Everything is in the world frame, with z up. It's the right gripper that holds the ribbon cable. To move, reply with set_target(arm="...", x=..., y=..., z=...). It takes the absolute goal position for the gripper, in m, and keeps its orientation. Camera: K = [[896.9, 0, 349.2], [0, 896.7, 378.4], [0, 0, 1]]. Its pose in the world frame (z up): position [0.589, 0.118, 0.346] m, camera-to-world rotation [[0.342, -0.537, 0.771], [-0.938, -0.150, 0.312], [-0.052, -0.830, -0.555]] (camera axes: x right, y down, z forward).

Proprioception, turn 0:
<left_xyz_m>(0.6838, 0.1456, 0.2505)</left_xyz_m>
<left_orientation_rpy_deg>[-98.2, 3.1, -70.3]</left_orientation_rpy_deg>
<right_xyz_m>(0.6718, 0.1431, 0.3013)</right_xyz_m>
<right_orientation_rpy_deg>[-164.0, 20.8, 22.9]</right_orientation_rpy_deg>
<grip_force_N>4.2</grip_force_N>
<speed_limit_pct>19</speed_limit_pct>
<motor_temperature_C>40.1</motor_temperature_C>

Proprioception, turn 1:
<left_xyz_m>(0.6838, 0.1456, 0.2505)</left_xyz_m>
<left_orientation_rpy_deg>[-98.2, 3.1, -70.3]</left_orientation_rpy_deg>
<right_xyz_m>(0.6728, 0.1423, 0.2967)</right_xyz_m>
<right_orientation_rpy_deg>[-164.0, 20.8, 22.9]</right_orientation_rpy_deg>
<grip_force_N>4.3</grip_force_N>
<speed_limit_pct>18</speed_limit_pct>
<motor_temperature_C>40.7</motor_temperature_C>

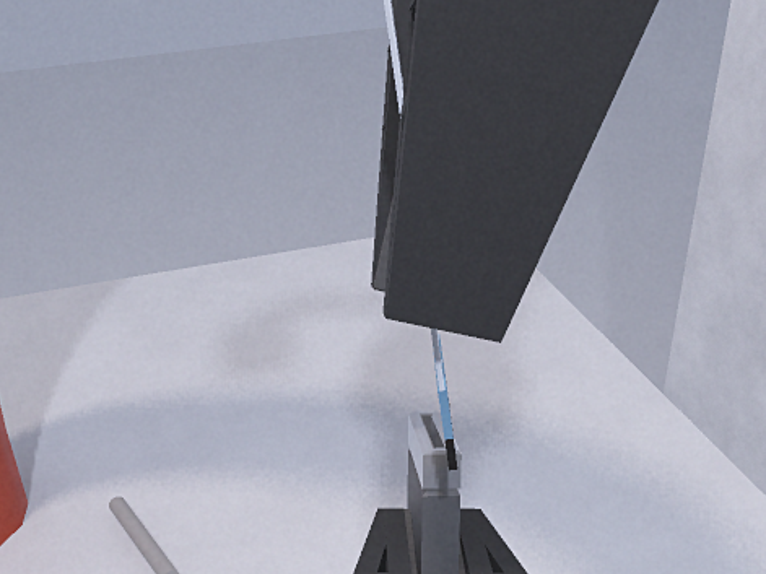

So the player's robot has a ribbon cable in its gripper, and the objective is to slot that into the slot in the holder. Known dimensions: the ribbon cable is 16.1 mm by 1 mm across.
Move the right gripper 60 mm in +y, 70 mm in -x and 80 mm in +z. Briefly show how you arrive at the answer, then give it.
Now at (0.6728, 0.1423, 0.2967)
Move by (-0.0700, 0.0600, 0.0800)
x: 0.6728 - 0.0700 = 0.6028
y: 0.1423 + 0.0600 = 0.2023
z: 0.2967 + 0.0800 = 0.3767
So: set_target(arm="right", x=0.6028, y=0.2023, z=0.3767)
